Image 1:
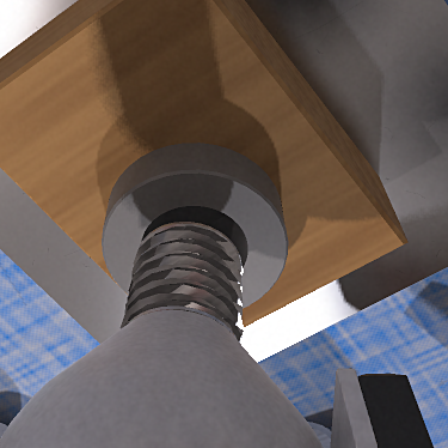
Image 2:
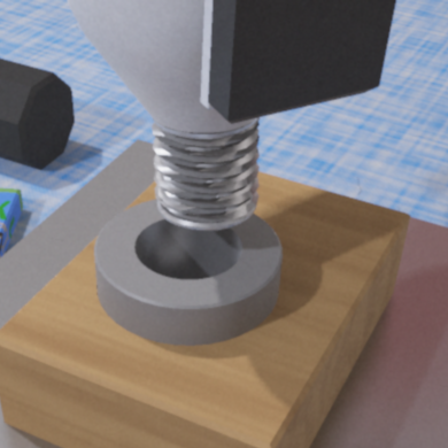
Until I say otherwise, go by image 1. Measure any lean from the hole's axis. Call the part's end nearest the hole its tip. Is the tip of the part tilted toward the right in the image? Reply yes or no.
yes
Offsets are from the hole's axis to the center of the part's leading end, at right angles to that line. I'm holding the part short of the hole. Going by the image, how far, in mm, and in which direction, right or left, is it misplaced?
0.9 mm, left
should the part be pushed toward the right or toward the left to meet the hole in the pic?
toward the right
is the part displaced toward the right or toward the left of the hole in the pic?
toward the left
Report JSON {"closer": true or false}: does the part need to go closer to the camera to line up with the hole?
{"closer": false}
